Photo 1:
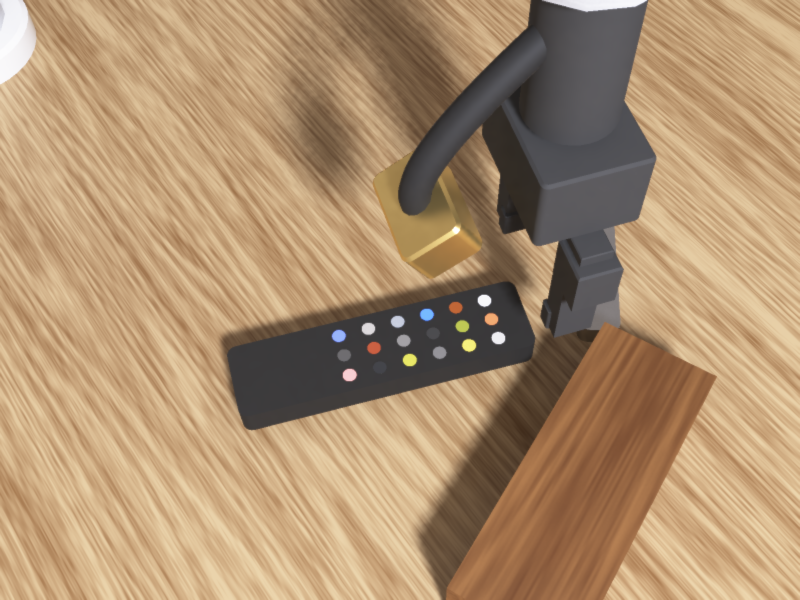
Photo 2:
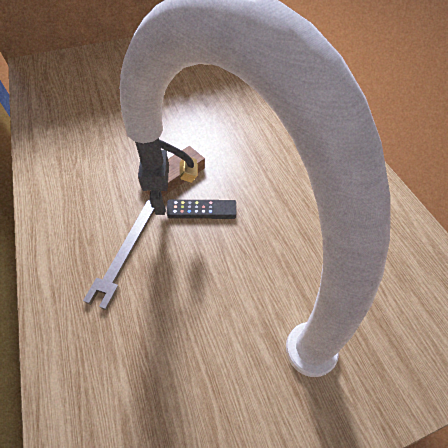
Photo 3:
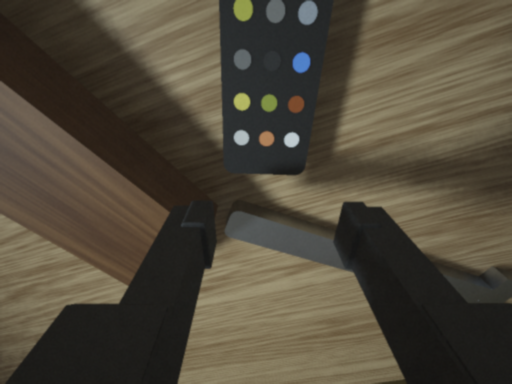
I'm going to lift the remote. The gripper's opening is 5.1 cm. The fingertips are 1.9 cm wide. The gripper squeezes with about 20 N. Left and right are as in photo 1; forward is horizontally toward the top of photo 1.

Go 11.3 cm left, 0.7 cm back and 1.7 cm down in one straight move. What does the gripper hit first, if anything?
Nothing
